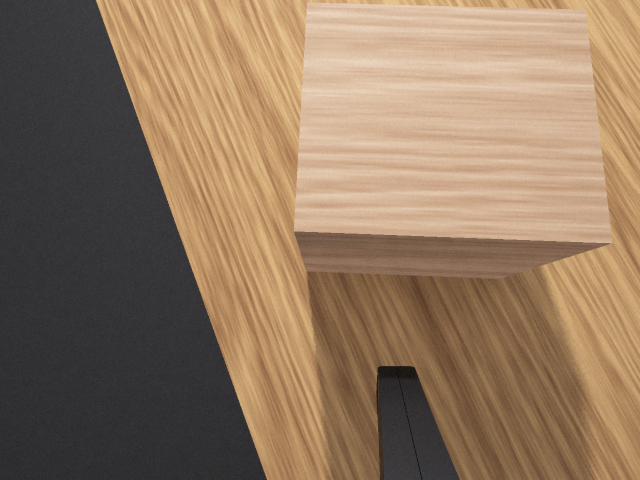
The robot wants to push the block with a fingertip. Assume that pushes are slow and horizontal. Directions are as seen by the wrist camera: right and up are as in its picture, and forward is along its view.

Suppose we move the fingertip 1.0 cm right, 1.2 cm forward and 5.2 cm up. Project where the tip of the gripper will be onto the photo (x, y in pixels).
(420, 197)

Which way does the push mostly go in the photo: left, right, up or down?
up

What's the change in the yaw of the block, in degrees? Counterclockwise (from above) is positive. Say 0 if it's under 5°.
0

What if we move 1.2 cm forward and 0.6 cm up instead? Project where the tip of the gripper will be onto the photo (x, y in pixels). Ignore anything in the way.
(387, 343)

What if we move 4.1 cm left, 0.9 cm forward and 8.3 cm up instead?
(254, 96)

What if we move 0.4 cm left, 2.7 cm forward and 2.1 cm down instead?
(369, 410)

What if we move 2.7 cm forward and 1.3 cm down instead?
(380, 386)

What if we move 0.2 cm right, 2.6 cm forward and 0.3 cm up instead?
(385, 344)

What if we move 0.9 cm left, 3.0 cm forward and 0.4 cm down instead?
(355, 358)

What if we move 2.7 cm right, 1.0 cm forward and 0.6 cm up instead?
(477, 346)
